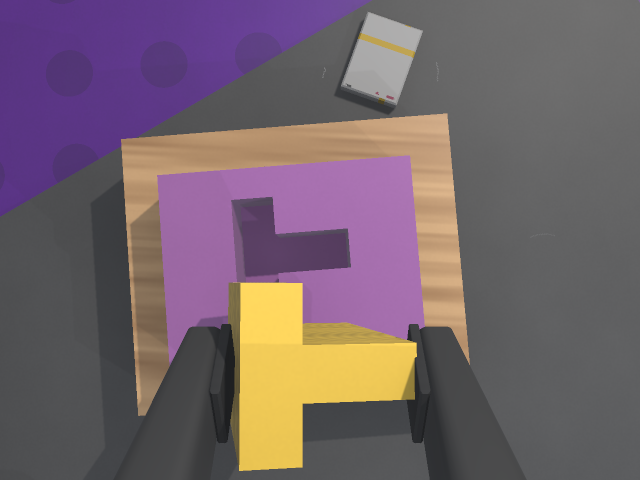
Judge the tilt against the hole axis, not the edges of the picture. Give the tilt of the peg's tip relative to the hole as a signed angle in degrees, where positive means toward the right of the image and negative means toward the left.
-11°
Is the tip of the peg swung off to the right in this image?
No.
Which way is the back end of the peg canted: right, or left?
It's canted right.
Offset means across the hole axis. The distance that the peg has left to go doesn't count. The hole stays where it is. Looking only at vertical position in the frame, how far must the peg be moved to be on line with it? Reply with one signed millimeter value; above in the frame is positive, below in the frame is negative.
+23.5 mm
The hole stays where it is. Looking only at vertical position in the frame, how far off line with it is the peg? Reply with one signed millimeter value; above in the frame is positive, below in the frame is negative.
-23.5 mm
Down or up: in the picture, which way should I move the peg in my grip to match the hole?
up
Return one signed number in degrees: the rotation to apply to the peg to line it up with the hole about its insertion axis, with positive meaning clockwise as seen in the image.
-4
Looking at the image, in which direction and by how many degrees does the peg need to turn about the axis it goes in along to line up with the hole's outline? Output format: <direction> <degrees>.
counterclockwise 4
